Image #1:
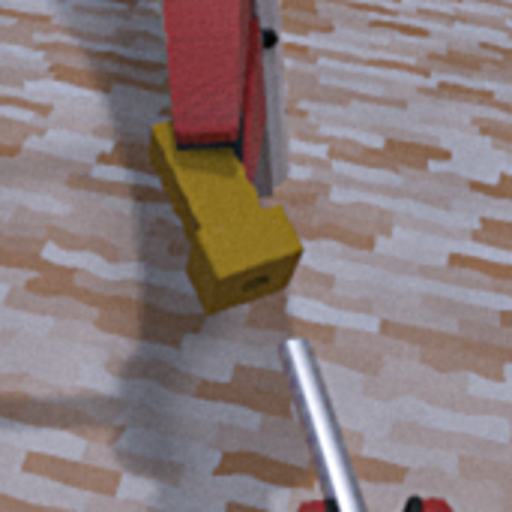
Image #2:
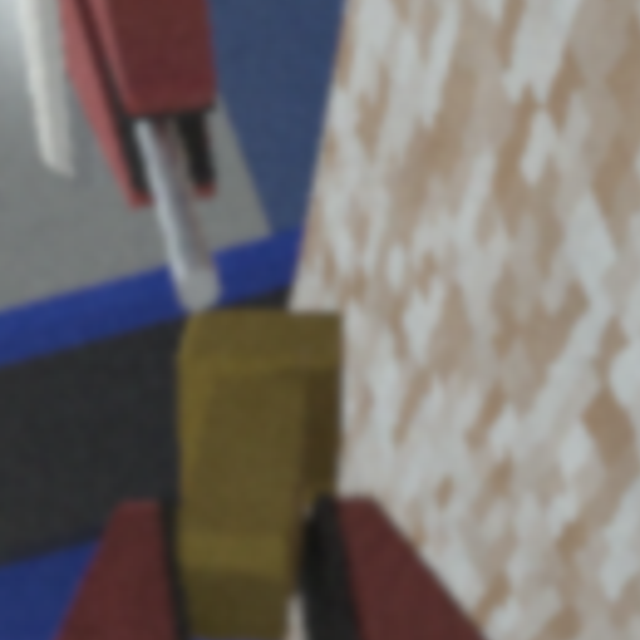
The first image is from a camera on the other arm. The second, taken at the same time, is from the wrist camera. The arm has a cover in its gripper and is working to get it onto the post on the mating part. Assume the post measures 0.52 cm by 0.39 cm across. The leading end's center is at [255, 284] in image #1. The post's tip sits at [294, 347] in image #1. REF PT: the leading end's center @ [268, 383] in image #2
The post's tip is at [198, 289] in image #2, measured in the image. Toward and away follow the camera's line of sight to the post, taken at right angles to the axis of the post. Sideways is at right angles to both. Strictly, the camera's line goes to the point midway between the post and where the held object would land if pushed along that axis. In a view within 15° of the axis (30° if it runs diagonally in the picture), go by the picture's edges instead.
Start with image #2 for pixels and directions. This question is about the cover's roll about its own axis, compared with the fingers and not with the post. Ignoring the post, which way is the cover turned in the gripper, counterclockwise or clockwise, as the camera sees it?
It's turned counterclockwise in the gripper.
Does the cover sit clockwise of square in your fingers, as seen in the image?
No
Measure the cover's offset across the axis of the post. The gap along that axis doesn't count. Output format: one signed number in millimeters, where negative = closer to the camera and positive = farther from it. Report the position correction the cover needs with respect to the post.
0.8
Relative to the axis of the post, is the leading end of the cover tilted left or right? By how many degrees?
right, 13 degrees
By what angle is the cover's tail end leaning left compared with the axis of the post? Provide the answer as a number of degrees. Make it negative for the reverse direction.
13
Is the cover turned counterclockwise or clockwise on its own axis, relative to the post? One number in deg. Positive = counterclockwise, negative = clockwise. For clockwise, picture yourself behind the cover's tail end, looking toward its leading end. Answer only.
0
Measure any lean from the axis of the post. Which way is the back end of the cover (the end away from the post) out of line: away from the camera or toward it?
Toward it
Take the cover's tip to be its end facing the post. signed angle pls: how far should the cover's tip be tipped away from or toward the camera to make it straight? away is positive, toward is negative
-15°
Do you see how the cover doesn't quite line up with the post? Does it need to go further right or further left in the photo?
It needs to go further left.
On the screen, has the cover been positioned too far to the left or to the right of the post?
It has been positioned too far to the right.
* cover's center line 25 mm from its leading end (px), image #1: [193, 161]
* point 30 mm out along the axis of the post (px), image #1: [246, 207]
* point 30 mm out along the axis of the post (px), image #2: [251, 504]
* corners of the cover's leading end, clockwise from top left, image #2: [190, 308], [345, 309], [343, 454], [194, 451]
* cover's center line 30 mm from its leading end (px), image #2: [235, 577]
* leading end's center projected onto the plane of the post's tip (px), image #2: [237, 272]
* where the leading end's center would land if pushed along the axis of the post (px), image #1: [281, 365]
